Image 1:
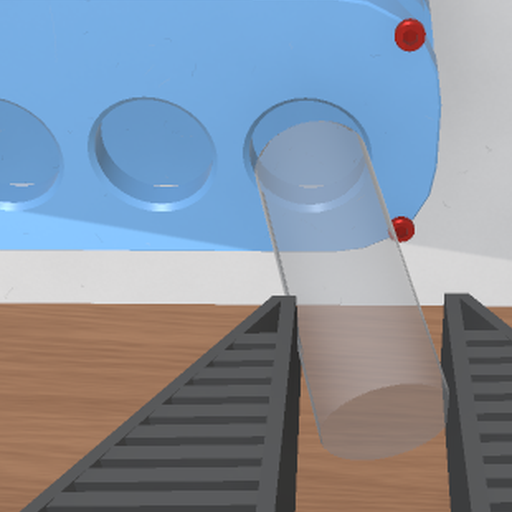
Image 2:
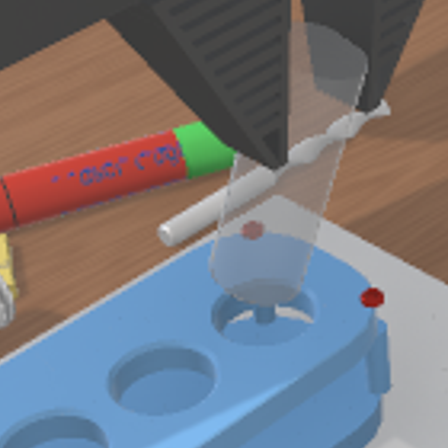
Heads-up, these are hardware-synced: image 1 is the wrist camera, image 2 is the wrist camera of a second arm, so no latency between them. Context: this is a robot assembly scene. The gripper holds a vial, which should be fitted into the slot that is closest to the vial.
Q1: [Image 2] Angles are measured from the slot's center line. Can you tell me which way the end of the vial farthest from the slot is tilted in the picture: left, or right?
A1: Right

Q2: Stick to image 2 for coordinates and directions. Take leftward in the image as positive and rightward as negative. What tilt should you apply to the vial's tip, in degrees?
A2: -19°

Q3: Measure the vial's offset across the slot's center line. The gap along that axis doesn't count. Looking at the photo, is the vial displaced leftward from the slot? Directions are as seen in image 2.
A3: Yes

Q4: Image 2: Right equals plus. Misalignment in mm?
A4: -1.1 mm

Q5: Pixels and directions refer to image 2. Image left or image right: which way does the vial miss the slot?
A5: Image left

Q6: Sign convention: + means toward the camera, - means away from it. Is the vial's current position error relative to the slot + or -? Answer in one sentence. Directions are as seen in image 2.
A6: The error is -.

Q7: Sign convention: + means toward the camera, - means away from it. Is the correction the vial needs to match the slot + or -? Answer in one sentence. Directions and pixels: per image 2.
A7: The correction is +.

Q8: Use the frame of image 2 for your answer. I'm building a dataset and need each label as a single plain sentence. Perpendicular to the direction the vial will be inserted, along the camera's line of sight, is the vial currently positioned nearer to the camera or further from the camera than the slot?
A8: It is positioned further from the camera.
